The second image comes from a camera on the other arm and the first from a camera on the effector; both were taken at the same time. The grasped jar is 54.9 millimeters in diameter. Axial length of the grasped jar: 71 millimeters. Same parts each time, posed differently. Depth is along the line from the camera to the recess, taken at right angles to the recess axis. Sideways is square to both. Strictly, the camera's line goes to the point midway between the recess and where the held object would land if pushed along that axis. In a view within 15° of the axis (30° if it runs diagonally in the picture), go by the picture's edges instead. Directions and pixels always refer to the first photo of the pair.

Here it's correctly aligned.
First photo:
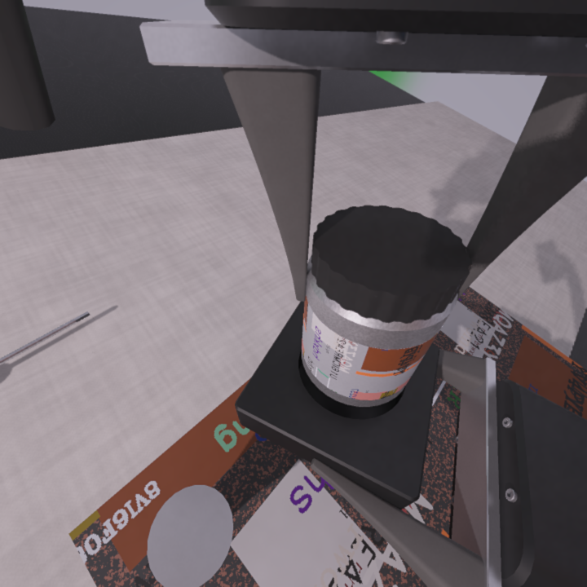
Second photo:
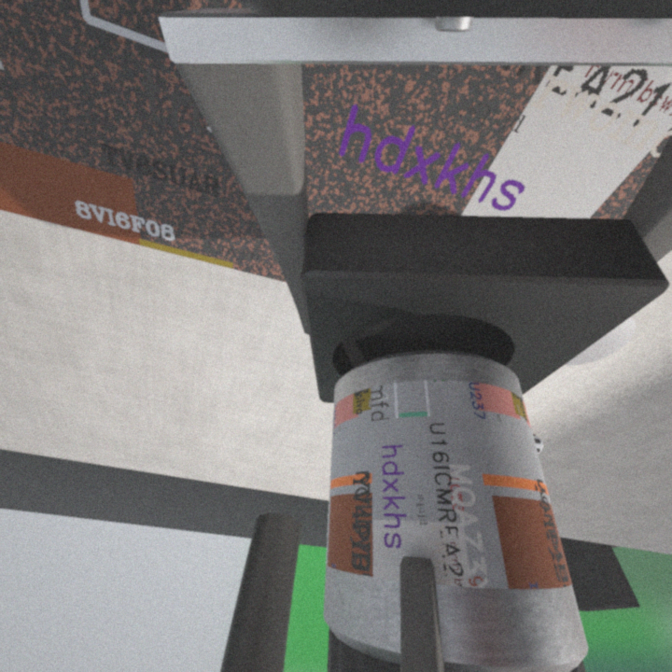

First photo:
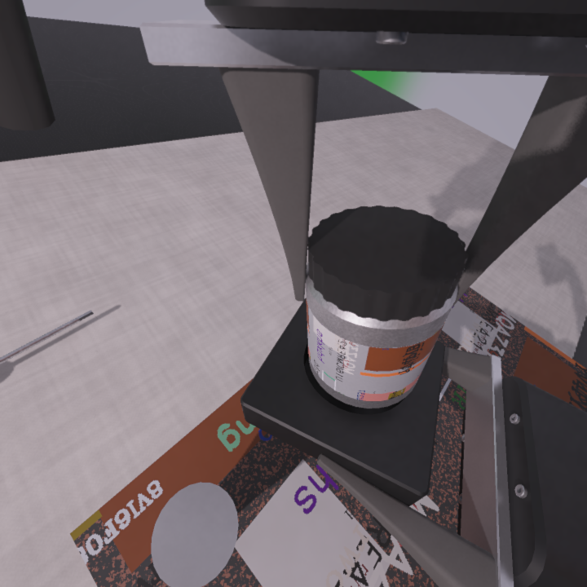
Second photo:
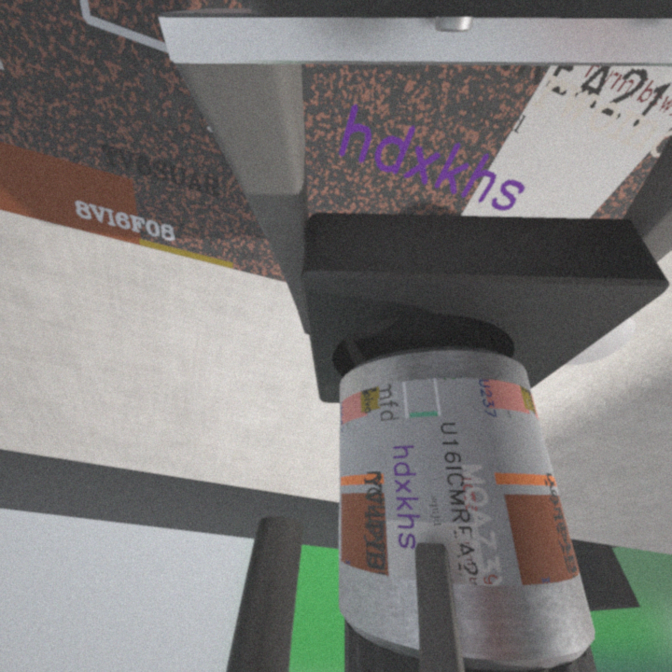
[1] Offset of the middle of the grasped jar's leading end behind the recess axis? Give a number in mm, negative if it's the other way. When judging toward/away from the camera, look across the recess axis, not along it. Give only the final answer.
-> -1.6
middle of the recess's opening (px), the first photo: [356, 361]
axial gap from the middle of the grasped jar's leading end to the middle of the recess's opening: 6.7 mm

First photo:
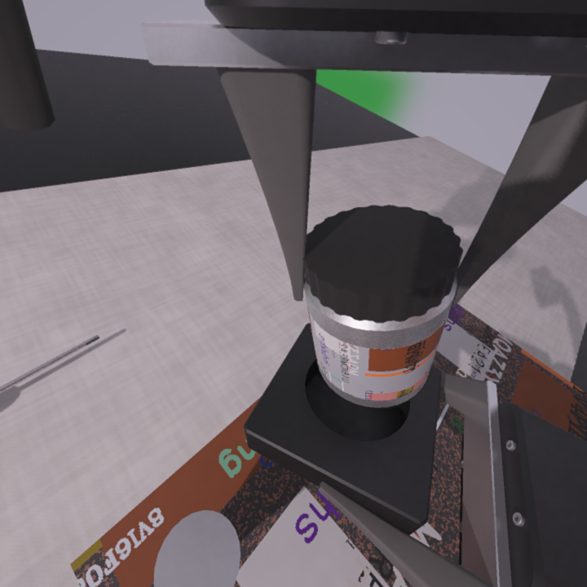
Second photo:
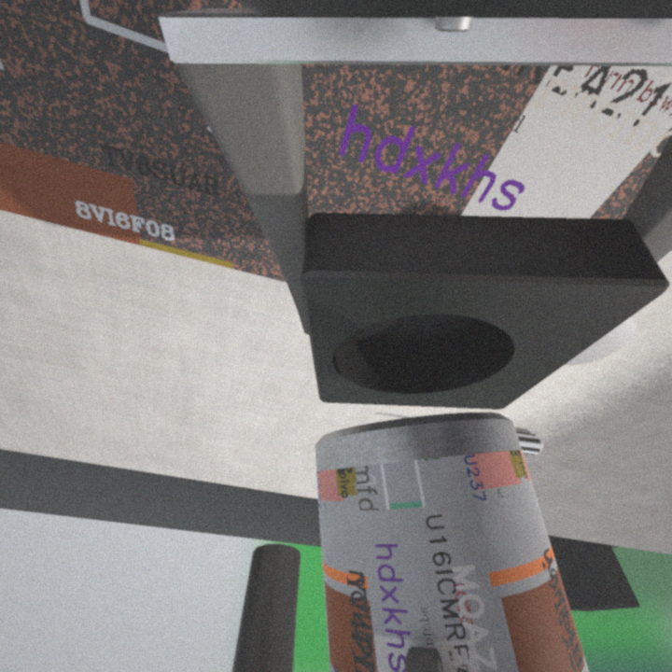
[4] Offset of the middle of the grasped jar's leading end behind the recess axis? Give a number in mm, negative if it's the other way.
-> 5.3
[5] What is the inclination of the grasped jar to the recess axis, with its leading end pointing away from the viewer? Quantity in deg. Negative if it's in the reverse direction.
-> 8
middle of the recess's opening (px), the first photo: [356, 387]
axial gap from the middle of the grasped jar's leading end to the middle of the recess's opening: 22.7 mm

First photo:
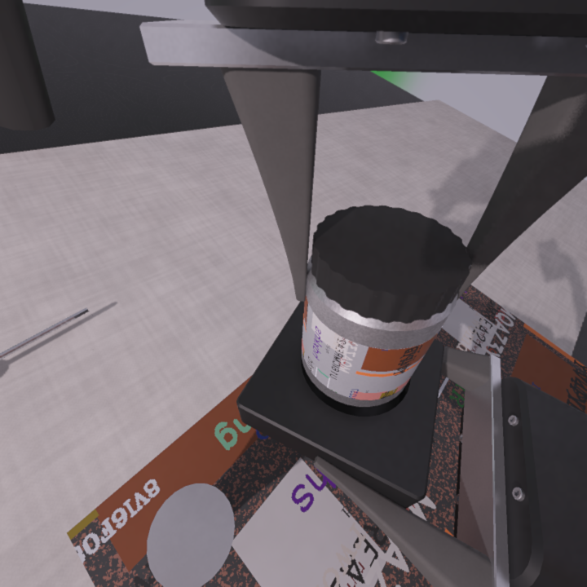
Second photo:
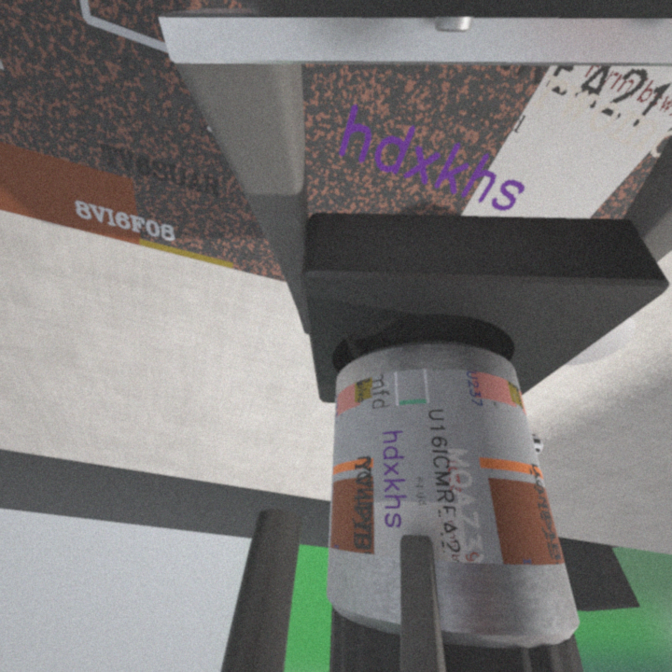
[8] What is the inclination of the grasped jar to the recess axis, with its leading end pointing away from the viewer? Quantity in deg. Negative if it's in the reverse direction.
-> 0
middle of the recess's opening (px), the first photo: [354, 361]
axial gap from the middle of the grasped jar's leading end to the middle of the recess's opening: 5.3 mm

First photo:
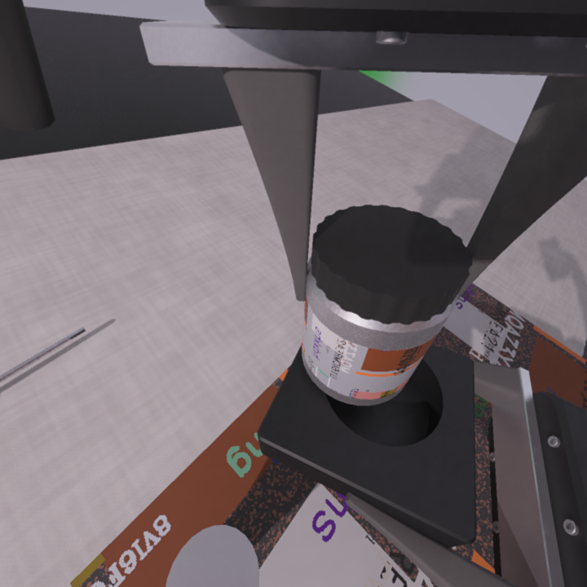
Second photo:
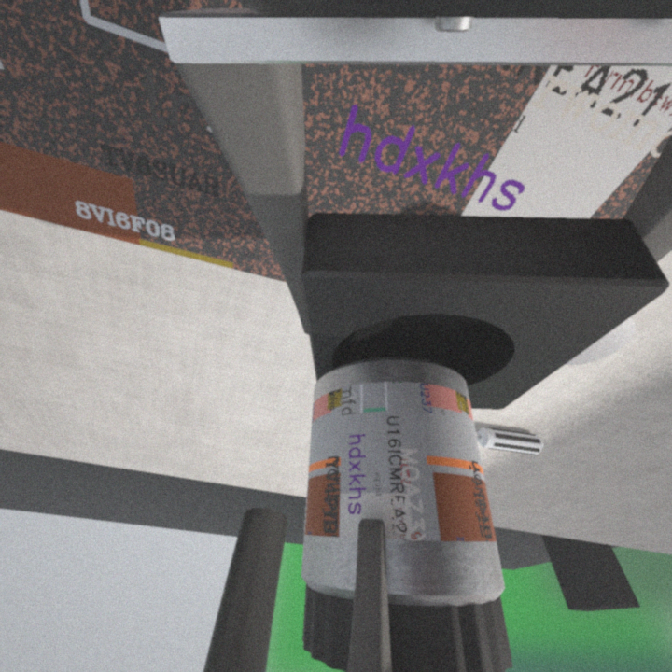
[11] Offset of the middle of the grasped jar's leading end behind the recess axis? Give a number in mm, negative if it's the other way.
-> 7.0
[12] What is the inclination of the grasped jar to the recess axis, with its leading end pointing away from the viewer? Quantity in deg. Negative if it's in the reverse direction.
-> 1
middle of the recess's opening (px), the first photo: [381, 383]
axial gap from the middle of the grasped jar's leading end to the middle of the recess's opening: 2.8 mm

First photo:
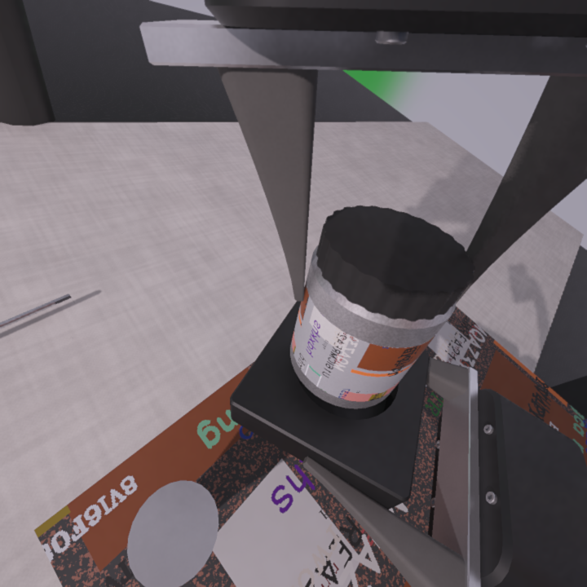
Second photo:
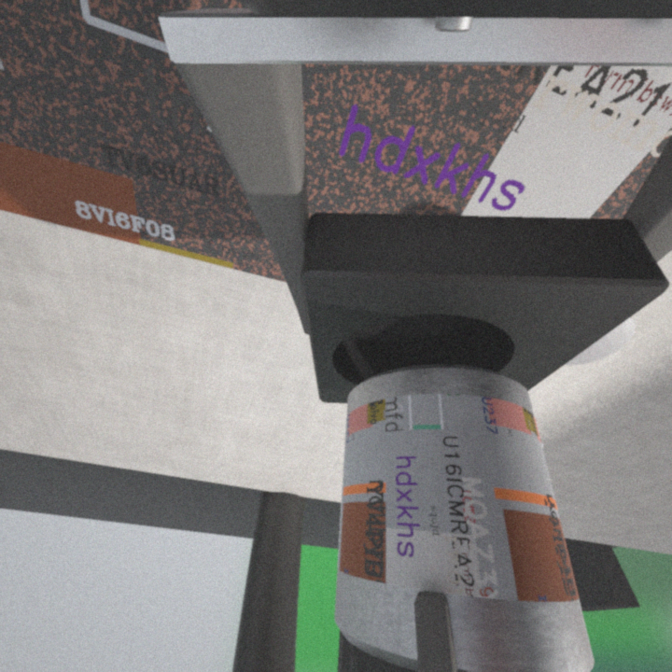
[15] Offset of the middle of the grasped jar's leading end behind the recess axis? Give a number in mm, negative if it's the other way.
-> -4.5
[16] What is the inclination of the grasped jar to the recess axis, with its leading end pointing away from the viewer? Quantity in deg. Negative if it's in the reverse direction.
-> -2
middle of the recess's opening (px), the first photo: [346, 366]
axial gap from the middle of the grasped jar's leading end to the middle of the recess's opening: 10.9 mm
